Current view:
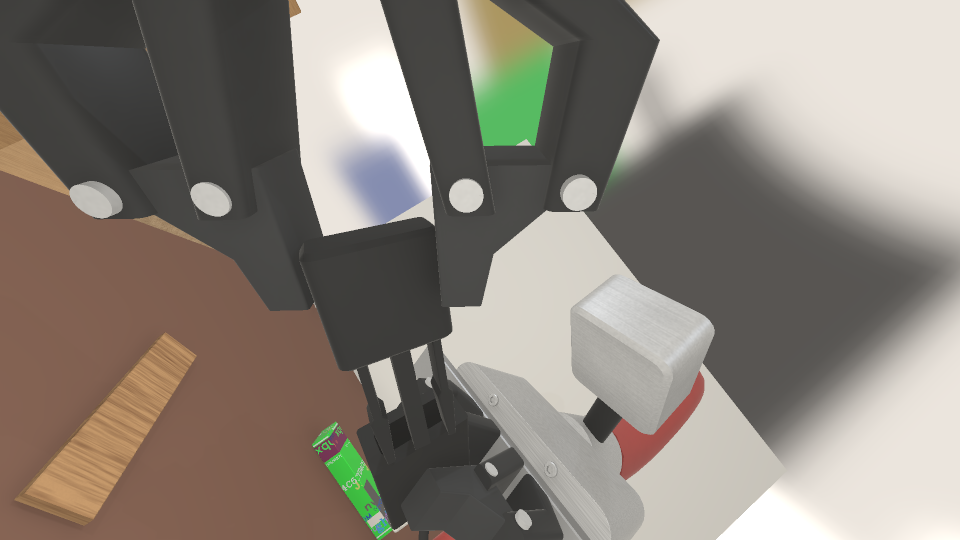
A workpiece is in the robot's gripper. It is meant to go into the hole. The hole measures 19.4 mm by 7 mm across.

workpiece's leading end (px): [419, 437]
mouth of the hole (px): [413, 423]
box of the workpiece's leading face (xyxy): [382, 413, 456, 465]
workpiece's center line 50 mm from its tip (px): [374, 250]
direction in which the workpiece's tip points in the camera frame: [0.08, 0.89, 0.45]
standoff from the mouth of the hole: 1.7 mm
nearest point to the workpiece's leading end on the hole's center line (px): [412, 419]
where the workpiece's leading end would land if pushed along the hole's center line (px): [420, 441]
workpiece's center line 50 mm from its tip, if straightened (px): [387, 264]
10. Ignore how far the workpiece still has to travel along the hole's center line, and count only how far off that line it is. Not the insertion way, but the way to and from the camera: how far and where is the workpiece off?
5.2 mm too close to the camera
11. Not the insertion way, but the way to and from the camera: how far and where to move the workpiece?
5.2 mm farther from the camera
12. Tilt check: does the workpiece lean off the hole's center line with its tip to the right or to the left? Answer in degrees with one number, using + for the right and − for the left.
1.9
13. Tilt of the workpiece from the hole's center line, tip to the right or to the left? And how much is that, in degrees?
right, 1.9°
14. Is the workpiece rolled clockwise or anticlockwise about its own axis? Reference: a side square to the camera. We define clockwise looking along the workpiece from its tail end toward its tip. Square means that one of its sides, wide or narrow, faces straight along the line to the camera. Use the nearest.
anticlockwise
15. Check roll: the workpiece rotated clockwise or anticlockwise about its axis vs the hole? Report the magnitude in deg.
clockwise, 8.3°
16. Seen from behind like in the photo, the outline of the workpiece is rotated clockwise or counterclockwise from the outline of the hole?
clockwise
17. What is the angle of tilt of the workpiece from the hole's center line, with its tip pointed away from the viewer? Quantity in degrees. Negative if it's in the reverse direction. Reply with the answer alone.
-7.2
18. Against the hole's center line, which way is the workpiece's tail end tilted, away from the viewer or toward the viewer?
away
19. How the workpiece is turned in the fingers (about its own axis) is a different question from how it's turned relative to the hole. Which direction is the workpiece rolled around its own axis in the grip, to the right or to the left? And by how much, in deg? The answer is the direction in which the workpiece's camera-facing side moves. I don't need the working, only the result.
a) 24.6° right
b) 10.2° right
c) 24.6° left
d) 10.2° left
a
